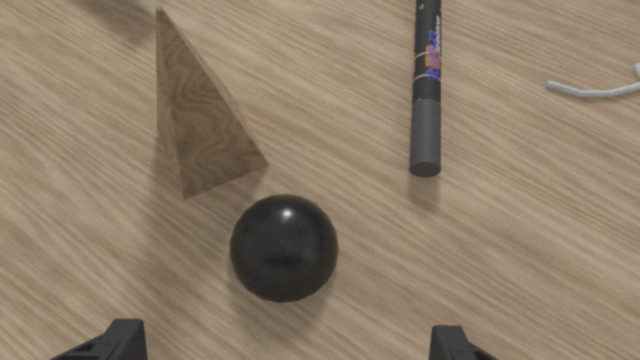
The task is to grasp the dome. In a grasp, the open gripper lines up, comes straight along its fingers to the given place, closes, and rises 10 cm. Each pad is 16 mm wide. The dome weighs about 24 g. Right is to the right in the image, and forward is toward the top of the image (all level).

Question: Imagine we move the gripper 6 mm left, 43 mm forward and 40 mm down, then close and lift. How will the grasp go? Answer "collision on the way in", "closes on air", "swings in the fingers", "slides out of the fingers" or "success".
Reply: slides out of the fingers

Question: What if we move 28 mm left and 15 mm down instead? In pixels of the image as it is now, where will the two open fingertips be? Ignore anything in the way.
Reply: (81, 348) and (341, 354)
